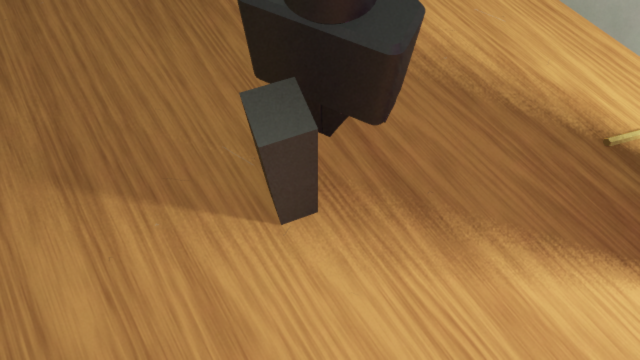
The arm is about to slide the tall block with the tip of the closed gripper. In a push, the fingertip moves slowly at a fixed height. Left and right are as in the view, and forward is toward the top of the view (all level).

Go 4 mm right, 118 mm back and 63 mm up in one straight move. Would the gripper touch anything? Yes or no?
Yes
